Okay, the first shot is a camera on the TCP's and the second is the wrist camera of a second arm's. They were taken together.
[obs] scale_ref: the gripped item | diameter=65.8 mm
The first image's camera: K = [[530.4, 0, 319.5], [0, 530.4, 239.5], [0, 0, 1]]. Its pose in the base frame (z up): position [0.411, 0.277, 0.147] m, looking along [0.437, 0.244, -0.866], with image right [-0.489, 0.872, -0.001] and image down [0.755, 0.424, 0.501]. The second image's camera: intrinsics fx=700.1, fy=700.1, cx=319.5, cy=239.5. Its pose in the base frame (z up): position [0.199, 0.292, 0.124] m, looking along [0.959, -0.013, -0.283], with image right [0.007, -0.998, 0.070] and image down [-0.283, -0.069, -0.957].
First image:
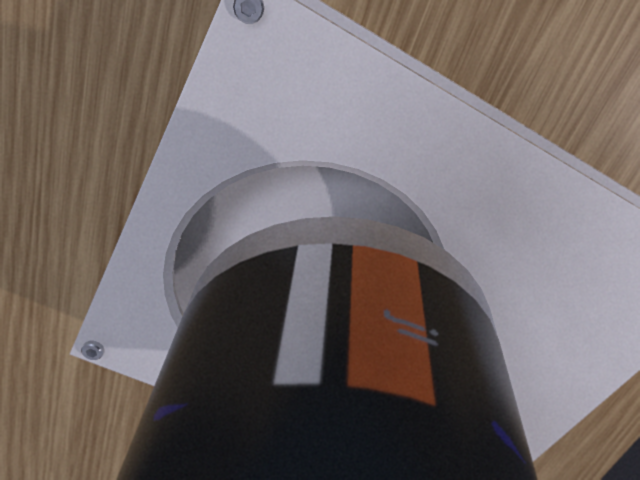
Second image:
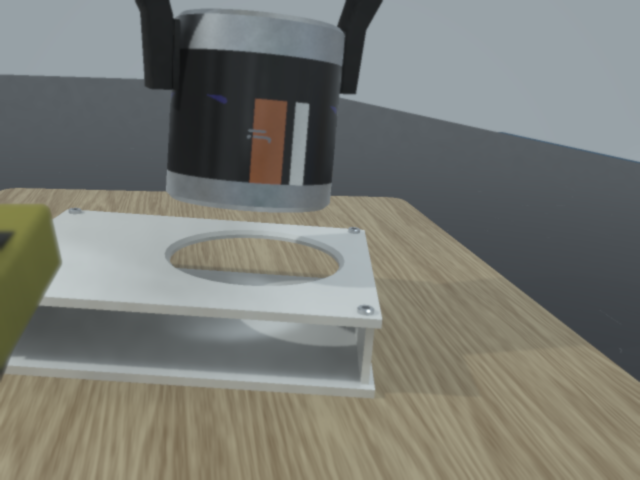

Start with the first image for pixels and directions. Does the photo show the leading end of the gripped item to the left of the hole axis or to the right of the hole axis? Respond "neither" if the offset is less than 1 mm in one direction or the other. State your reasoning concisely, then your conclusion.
Leading end at (337, 336), hole at (306, 293)
Gap along the axis ≈ 26.0 mm
Pushed straight in, it lands at (334, 271)
Its miss has a component of 28.4 px to the right
Scale that way ≈ 3.75 px/mm
Offset = 28.4 / 3.75 = 7.6 mm
So: right
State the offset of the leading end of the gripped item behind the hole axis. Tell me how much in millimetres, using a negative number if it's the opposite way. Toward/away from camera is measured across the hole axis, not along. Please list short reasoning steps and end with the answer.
The first image: leading end at (337, 336), hole at (306, 293)
The second image: leading end at (248, 200), hole at (255, 254)
Let g be the gap along the axis, d the offset away from the first image's camera, and s the offset to the right in the first image
s ≈ 7.6 mm
In the first image it looks 9.2 mm out along the axis: 0.59 g + 0.81 d - 0.04 s = 9.2
In the second image it looks 21.8 mm out along the axis: 0.95 g + 0.28 d - 0.13 s = 21.8
Solving: g = 26.1 mm, d = -7.3 mm
So: -7.3
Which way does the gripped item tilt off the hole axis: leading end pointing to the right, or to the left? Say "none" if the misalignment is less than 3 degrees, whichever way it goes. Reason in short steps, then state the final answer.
Leading end at (337, 336)
30 mm back along its center line: (329, 461)
If it were straight, that would be at (342, 451)
The difference has a component of 12.4 px to the left
At about 5.77 px/mm, that's 12.4 / 5.77 = 2.1 mm
Its back end leans asin(2.1 / 30) = 4° that way, so its leading end points to the right
So: right
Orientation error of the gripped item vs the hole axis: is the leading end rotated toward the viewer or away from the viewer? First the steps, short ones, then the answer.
If it were straight, the gripped item would be seen about 40° from end-on
It's seen about 46° from end-on
Its back end leans 46 - 40 = 6° away from the viewer, so its leading end points toward the viewer
So: toward
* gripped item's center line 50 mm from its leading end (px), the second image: (257, 74)
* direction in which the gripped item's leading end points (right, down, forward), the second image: [-0.09, 0.98, 0.17]
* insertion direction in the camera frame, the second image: [-0.07, 0.96, 0.28]
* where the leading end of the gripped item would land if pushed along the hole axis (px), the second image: (246, 261)
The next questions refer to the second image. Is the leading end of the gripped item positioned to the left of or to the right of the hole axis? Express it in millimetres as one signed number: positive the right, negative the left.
-4.0
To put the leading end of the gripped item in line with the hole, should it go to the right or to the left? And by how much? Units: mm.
right, 4.0 mm
